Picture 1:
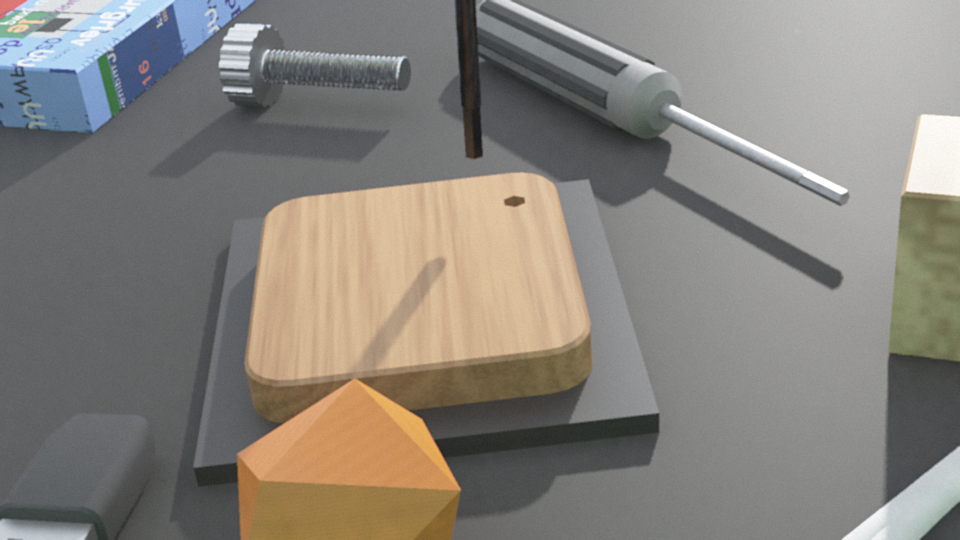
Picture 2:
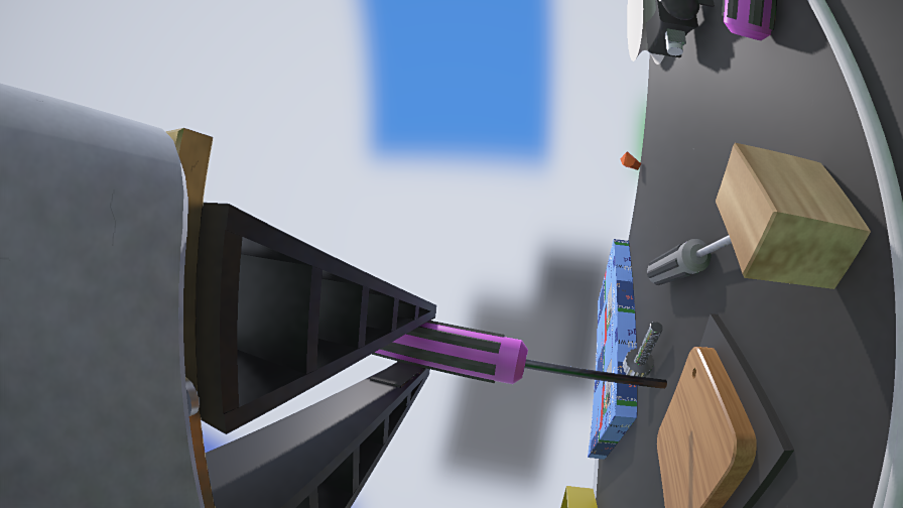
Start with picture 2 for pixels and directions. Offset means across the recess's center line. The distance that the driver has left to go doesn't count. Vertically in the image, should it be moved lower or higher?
Higher

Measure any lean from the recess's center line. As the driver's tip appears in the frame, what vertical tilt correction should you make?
Tip tilted up

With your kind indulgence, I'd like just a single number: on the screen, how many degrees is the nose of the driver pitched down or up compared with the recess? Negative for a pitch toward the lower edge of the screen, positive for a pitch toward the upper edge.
-2°

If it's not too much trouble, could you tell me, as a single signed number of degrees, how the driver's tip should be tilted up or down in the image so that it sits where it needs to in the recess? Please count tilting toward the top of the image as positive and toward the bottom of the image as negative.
+2°

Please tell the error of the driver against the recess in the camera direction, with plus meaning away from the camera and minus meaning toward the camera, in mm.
+4.0 mm
